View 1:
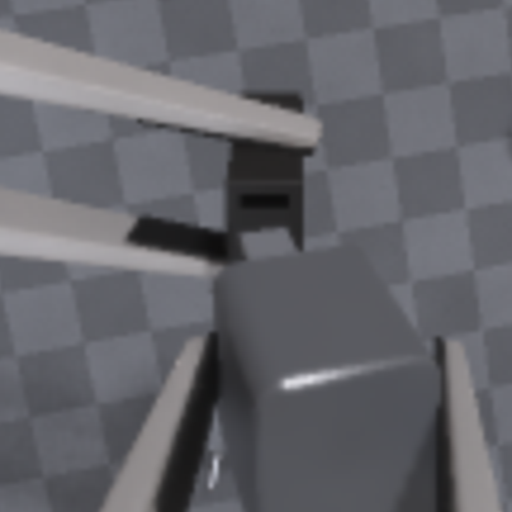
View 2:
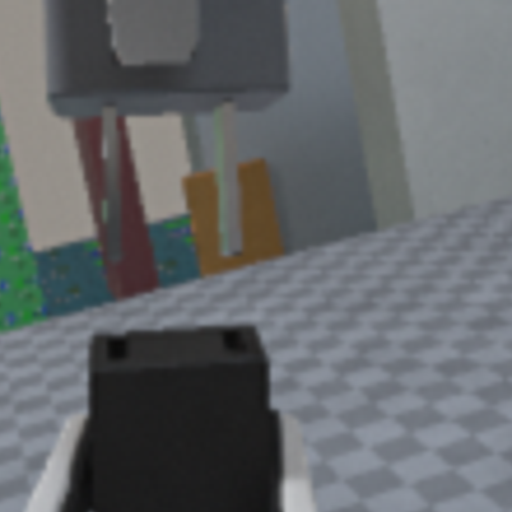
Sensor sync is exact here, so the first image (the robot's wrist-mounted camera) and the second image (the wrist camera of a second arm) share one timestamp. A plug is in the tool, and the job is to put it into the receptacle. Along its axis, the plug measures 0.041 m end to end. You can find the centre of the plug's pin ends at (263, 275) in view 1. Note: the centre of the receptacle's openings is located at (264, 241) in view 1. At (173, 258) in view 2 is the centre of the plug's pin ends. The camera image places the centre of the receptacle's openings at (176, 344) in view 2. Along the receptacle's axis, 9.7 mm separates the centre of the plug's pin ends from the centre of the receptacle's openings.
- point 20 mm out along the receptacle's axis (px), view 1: (260, 316)
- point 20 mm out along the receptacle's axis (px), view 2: (169, 165)
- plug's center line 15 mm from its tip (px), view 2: (167, 122)
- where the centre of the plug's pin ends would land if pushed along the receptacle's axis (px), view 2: (176, 343)
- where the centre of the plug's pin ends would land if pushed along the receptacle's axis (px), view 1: (265, 241)
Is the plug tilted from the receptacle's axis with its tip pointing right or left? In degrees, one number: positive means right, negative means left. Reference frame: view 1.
-14
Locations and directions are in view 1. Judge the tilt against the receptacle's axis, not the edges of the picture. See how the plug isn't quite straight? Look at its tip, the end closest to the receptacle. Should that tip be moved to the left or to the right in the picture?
Right
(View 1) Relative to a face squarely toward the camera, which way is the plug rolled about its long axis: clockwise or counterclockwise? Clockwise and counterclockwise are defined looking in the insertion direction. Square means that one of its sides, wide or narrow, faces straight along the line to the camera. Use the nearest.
clockwise
